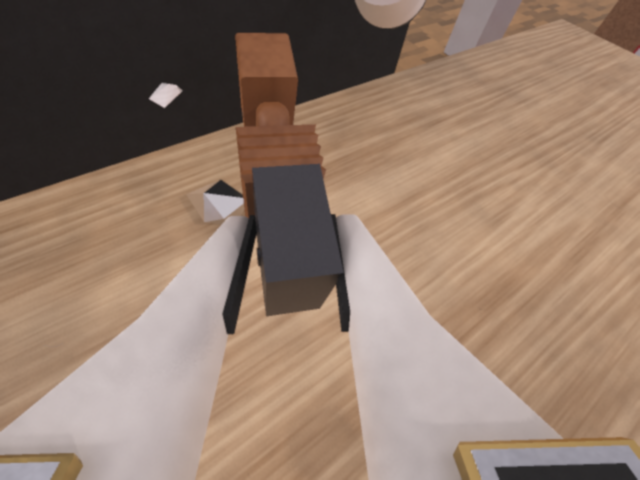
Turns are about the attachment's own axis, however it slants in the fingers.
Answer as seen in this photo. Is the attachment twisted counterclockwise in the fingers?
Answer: No
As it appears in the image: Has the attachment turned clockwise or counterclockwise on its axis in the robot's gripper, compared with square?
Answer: Clockwise
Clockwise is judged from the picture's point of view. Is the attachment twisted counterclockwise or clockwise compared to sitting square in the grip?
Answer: Clockwise
